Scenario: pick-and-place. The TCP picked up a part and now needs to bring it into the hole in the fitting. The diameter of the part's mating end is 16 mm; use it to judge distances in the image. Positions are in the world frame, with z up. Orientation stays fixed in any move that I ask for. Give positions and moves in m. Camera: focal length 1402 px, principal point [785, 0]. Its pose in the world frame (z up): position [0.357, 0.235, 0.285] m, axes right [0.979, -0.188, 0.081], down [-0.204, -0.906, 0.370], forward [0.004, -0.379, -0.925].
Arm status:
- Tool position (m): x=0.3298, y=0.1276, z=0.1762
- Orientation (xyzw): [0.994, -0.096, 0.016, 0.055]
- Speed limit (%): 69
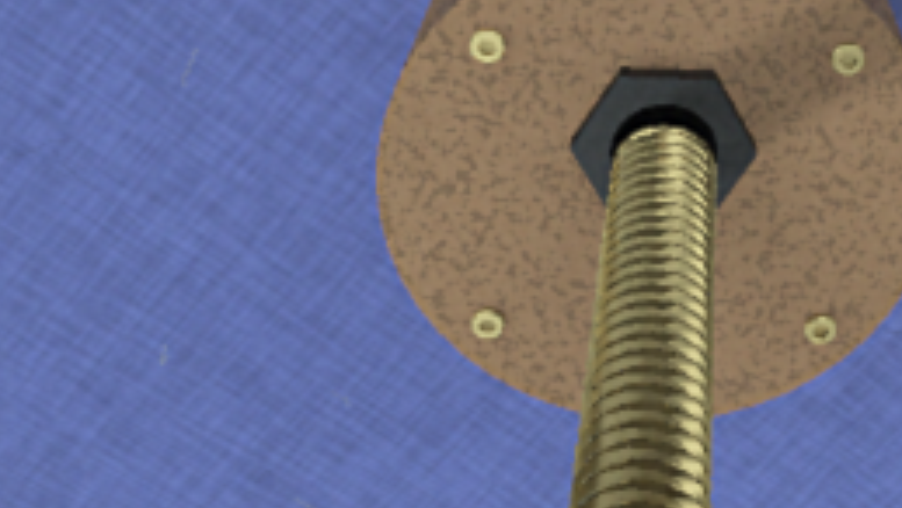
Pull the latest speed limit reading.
69%
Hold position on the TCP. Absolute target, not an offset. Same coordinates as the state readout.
x=0.3298, y=0.1276, z=0.1762
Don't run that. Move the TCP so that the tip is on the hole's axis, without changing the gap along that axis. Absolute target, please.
x=0.3300, y=0.1285, z=0.1762
